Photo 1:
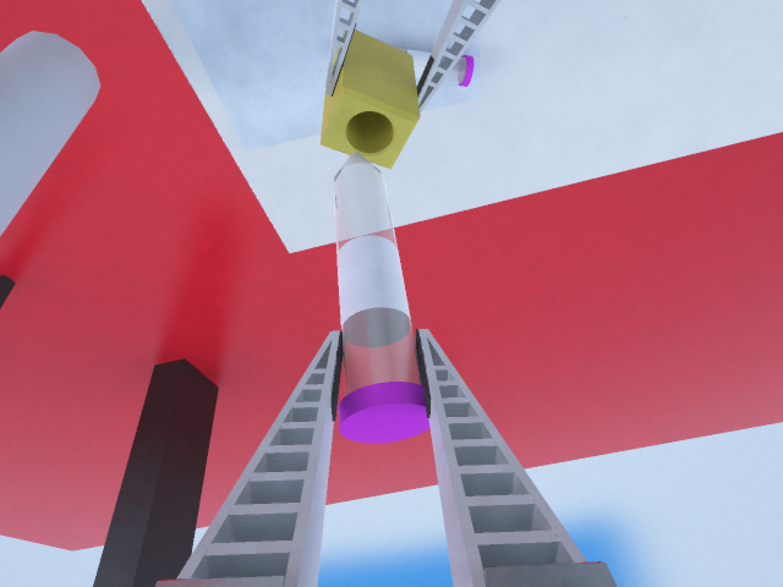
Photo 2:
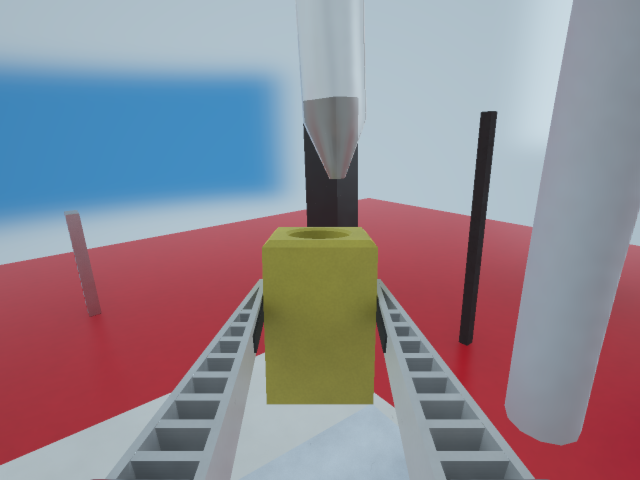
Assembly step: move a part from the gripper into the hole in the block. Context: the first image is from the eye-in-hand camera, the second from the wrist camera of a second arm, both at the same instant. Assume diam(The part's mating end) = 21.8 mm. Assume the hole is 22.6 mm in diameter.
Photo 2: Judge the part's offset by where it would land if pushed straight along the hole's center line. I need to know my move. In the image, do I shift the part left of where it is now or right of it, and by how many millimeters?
Left of it, 6.6 mm
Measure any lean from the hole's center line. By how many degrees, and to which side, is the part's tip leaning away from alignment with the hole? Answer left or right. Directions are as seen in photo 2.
3 degrees, right
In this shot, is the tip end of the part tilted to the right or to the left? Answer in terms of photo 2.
It's tilted to the right.
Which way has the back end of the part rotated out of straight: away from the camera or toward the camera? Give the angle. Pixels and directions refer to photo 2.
Toward the camera, 5°
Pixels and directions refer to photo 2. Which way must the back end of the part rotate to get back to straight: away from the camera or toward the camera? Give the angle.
Away from the camera, 5°
